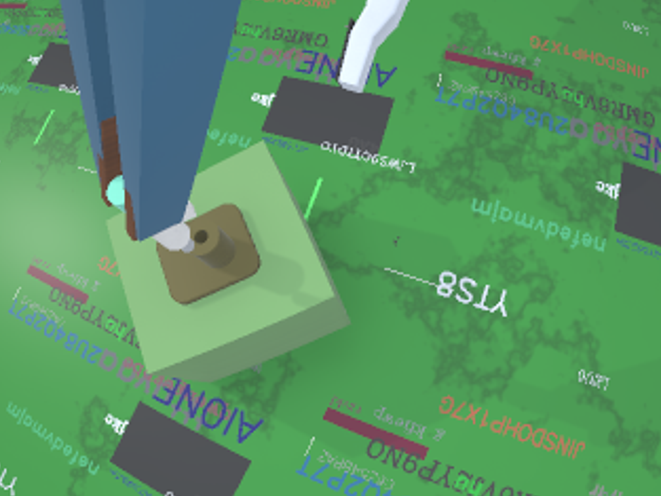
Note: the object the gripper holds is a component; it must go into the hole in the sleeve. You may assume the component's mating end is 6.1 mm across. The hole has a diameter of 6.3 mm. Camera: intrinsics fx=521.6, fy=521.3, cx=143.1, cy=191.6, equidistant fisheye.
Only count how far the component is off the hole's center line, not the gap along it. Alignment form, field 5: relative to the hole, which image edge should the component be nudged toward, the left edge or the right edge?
Right edge
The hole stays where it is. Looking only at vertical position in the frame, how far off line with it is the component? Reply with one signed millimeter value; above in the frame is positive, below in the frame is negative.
-6.0 mm
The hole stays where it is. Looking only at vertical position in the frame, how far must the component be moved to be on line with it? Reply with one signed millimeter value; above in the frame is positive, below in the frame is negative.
+6.0 mm
